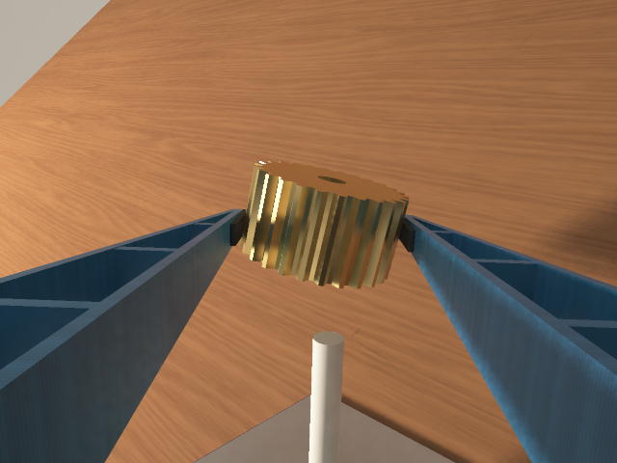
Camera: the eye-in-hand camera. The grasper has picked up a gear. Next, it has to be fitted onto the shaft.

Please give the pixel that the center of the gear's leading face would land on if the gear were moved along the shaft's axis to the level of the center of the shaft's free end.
[313, 300]
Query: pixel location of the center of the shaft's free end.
[328, 337]
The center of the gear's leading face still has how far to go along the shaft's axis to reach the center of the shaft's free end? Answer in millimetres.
13.9 mm
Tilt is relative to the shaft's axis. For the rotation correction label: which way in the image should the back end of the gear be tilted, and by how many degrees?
Left, 11°
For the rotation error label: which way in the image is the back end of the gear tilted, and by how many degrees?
Right, 11°
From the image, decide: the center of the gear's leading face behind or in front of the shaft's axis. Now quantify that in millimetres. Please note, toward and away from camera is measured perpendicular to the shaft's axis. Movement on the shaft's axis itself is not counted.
Behind, 25.2 mm
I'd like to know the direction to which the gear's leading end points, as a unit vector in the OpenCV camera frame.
[-0.21, 0.94, 0.26]
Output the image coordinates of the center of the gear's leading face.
[314, 256]
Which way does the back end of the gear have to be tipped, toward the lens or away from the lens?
Away from the lens
